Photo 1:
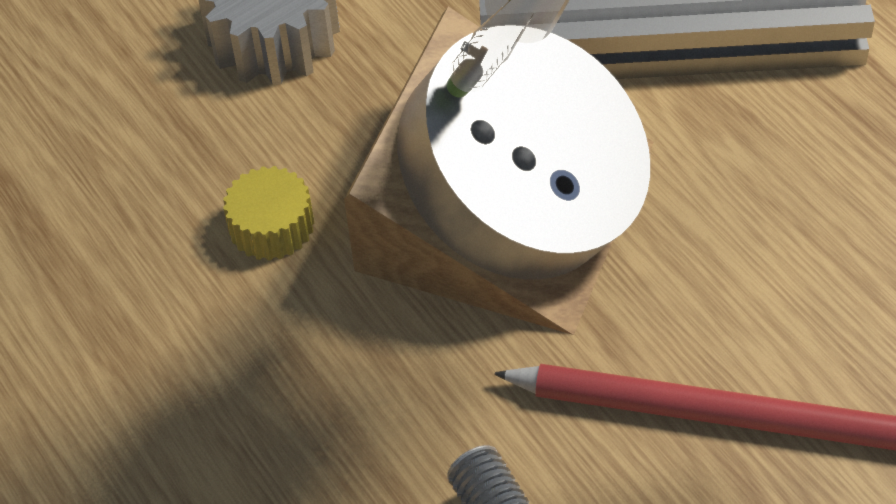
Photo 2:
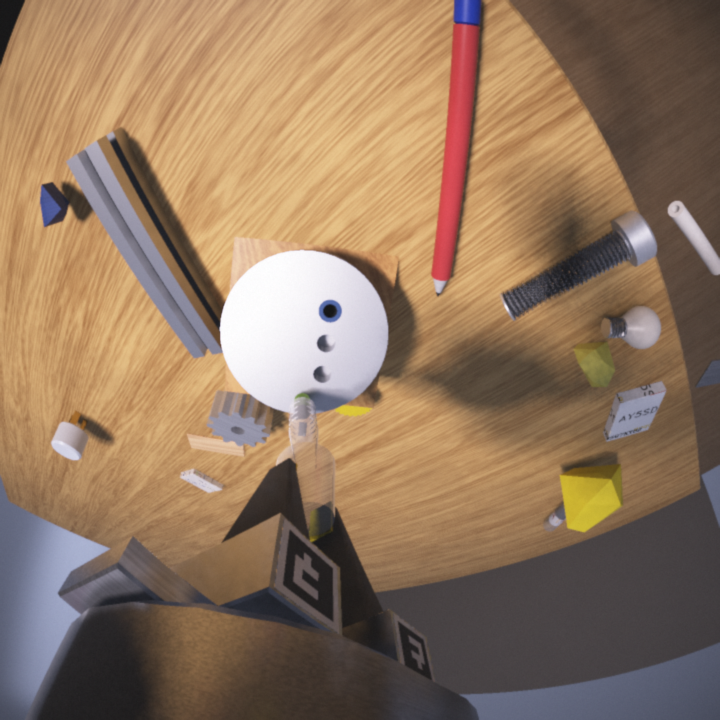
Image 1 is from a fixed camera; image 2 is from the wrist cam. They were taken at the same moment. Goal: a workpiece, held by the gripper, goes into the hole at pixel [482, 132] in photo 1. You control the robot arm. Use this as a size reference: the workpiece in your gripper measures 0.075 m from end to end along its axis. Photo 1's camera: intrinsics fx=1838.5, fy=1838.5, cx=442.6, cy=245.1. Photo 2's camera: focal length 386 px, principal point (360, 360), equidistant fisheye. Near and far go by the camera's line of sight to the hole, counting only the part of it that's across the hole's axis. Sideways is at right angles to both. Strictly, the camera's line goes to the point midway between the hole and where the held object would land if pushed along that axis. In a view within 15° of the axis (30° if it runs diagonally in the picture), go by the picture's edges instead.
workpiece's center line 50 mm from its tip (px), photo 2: (306, 468)
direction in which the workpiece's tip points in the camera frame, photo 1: [-0.33, 0.34, 0.88]
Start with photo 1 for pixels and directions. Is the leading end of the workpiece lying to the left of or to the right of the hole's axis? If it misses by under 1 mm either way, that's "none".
left
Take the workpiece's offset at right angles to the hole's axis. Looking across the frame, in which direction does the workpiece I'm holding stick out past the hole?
To the left.
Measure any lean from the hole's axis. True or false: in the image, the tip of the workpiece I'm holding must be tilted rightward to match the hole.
False
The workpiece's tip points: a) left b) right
b
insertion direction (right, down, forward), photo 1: [-0.42, 0.39, 0.82]
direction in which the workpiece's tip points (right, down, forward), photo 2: [-0.16, -0.37, 0.92]
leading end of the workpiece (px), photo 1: (457, 86)
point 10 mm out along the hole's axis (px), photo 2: (321, 382)
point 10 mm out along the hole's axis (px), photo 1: (498, 116)
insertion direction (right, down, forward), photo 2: [-0.06, -0.31, 0.95]
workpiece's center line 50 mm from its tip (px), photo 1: (522, 7)
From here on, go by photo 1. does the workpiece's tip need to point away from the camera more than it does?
no
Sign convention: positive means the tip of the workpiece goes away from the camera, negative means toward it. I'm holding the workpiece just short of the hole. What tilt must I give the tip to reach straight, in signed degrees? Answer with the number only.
-6
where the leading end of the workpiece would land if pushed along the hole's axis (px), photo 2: (302, 398)
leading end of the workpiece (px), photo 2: (302, 399)
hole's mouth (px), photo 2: (322, 374)
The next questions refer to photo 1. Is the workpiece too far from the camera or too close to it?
Too far from the camera, by 4.5 mm.
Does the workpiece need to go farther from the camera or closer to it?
Closer to the camera, by 4.5 mm.
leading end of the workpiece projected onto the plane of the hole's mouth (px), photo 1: (455, 88)
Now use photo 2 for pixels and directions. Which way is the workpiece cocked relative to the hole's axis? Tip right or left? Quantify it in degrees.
left, 6°
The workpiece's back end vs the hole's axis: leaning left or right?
right
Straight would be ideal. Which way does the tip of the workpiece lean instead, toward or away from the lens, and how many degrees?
Toward the lens, 3°
